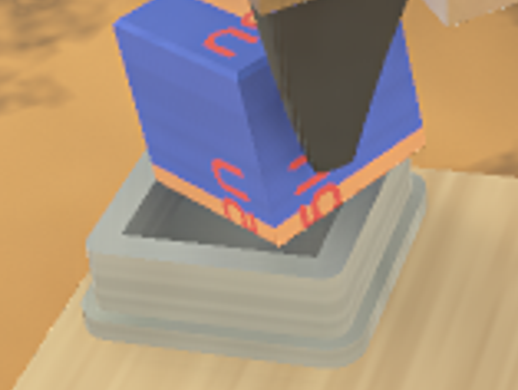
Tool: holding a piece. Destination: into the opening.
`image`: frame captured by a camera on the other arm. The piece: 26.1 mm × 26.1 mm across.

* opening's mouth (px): (252, 184)
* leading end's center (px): (291, 166)
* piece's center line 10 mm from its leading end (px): (276, 104)
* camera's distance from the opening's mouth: 27.2 cm
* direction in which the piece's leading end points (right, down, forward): [0.16, 0.87, 0.46]
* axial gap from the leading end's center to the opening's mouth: 3.6 mm
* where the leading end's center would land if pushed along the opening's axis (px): (294, 188)
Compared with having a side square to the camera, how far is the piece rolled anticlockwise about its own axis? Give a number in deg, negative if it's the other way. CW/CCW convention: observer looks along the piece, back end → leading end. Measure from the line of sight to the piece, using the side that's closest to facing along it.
33
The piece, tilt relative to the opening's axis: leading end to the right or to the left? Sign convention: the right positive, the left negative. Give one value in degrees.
6
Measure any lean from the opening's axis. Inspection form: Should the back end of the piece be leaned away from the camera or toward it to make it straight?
The back end should be leaned 2° toward the camera.
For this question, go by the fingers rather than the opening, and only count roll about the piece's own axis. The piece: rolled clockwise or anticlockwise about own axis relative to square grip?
anticlockwise
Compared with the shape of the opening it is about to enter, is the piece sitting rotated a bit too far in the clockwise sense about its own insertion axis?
Yes
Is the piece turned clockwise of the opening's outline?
Yes.
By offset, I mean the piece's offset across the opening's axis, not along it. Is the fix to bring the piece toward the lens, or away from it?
Away from the lens, 2.2 mm.
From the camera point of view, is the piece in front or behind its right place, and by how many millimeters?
In front, 2.2 mm
